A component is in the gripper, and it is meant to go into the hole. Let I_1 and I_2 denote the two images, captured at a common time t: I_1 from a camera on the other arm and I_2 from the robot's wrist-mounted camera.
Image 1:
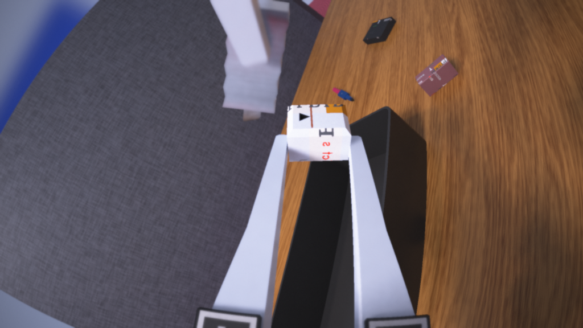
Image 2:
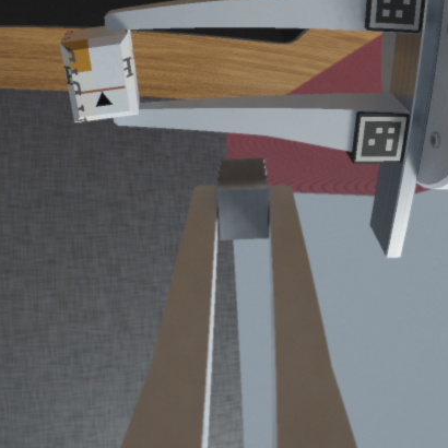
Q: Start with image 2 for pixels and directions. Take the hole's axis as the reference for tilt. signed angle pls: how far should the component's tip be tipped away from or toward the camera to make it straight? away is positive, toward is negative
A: -12°
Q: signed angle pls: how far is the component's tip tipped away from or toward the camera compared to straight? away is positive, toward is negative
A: +12°
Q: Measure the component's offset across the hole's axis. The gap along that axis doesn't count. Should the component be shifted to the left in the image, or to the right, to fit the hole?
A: It should be shifted to the left.
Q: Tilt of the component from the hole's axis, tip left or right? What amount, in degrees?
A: Right, 8°
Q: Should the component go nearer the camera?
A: Yes
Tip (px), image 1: [249, 117]
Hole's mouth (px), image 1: [302, 116]
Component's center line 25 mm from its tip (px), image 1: [260, 16]
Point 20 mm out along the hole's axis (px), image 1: [301, 73]
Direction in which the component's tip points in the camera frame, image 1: [-0.16, 0.74, 0.65]
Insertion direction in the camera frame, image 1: [0.06, 0.65, 0.76]
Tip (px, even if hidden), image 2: [243, 175]
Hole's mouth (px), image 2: [103, 101]
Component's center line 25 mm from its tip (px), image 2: [243, 210]
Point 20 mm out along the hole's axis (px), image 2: [98, 128]
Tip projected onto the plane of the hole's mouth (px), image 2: [228, 128]
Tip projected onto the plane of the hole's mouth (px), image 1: [264, 189]
